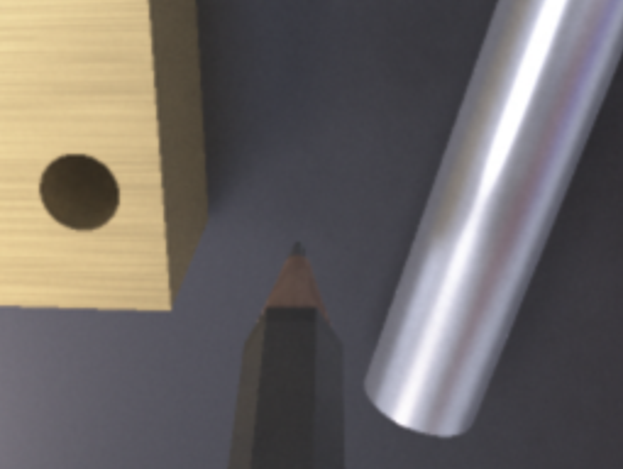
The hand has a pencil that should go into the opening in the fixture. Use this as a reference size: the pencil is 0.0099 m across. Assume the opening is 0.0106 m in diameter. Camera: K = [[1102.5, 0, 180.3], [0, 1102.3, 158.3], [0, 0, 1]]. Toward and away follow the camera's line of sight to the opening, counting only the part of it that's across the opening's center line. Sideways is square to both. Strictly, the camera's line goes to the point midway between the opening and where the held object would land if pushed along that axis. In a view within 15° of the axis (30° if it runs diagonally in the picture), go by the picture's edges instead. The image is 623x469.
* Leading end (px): (298, 245)
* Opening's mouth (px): (79, 192)
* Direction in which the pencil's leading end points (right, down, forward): [0.12, -0.39, 0.91]
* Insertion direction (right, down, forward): [0.18, -0.34, 0.92]
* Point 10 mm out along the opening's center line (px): (56, 223)
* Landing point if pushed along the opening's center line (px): (301, 229)
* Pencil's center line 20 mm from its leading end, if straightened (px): (281, 325)
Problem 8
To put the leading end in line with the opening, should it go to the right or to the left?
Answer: Left
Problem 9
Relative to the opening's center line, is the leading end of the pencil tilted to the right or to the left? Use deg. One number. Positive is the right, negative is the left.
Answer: -4
